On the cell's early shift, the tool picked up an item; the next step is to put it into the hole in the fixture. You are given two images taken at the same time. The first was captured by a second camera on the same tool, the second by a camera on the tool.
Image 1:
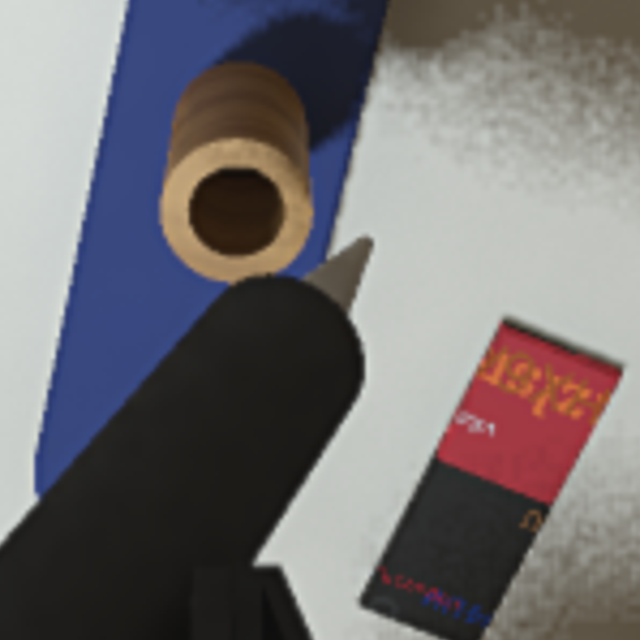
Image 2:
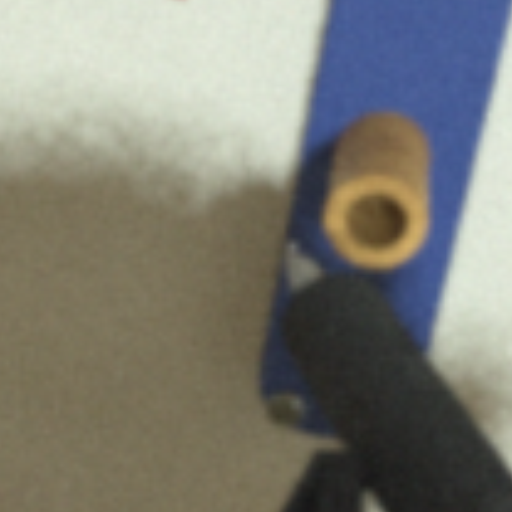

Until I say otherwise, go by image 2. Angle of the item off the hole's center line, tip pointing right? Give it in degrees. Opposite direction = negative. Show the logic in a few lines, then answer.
Tip at (288, 251)
50 mm back along its center line: (403, 427)
If it were straight, that would be at (244, 454)
The difference has a component of 152.7 px right
At about 9.27 px/mm, that's 152.7 / 9.27 = 16.5 mm
Its rear end leans asin(16.5 / 50) = 19° that way, so its tip points left
So: -19
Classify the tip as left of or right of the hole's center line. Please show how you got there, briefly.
Tip at (288, 251), hole at (376, 221)
Gap along the axis ≈ 8.8 mm
Pushed straight in, it lands at (294, 224)
Its miss has a component of 81.0 px left
Scale that way ≈ 7.11 px/mm
Offset = 81.0 / 7.11 = 11.4 mm
So: Left
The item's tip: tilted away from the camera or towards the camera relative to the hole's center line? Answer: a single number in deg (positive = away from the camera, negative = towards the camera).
+5
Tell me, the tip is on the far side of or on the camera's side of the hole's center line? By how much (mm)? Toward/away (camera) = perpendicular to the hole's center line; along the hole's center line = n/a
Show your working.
Image 2: tip at (288, 251), hole at (376, 221)
Image 1: tip at (365, 243), hole at (236, 211)
Let g be the gap along the axis, d the offset away from image 2's camera, and s the offset to the right in image 2
s ≈ -11.4 mm
In image 2 it looks 5.3 mm out along the axis: 0.42 g + 0.9 d + 0.05 s = 5.3
In image 1 it looks 2.4 mm out along the axis: 0.36 g - 0.92 d - 0.13 s = 2.4
Solving: g = 8.8 mm, d = 2.4 mm
So: Far side, 2.4 mm
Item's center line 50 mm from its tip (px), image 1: (144, 538)
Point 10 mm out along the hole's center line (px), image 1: (235, 252)
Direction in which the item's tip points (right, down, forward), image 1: [0.36, -0.28, 0.89]
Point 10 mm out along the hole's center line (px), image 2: (373, 252)
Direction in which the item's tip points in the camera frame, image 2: [-0.36, -0.36, 0.86]
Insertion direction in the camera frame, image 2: [-0.03, -0.41, 0.91]
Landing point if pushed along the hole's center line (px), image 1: (360, 208)
